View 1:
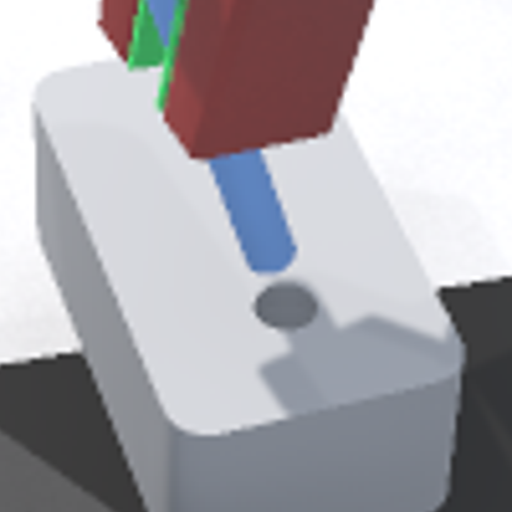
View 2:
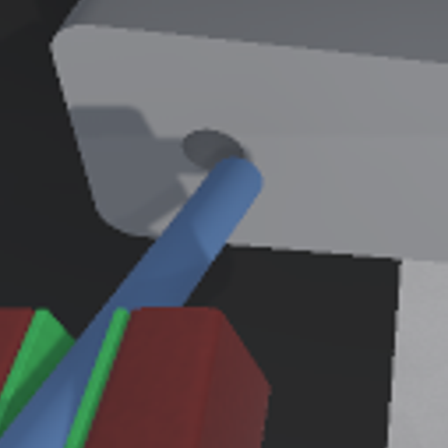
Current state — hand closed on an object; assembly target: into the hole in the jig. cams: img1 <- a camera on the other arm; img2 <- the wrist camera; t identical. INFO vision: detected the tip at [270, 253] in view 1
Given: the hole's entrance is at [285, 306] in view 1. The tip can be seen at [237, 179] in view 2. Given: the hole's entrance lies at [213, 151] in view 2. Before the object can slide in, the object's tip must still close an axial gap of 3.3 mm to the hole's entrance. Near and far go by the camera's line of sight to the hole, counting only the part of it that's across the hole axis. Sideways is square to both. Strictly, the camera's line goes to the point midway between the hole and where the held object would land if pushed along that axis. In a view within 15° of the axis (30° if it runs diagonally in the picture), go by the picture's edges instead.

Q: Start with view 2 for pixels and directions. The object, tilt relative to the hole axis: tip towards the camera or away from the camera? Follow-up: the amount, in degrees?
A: Away, 14 degrees
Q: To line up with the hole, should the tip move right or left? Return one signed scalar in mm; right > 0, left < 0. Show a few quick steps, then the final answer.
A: Tip at [237, 179], hole at [213, 151]
Gap along the axis ≈ 3.3 mm
Pushed straight in, it lands at [249, 151]
Its miss has a component of 33.0 px right
Scale that way ≈ 12.51 px/mm
Offset = 33.0 / 12.51 = 2.6 mm
Final answer: -2.6
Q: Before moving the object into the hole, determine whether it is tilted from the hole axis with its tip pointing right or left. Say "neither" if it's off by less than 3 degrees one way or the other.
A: Right
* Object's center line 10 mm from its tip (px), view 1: [242, 178]
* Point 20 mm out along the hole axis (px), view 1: [296, 126]
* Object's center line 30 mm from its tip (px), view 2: [54, 427]
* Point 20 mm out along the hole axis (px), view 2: [124, 344]
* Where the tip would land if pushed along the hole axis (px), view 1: [269, 281]
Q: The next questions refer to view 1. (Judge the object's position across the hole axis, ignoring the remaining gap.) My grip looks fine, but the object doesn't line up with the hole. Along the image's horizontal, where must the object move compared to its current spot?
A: To the right of it.
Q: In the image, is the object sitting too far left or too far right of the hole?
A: Left
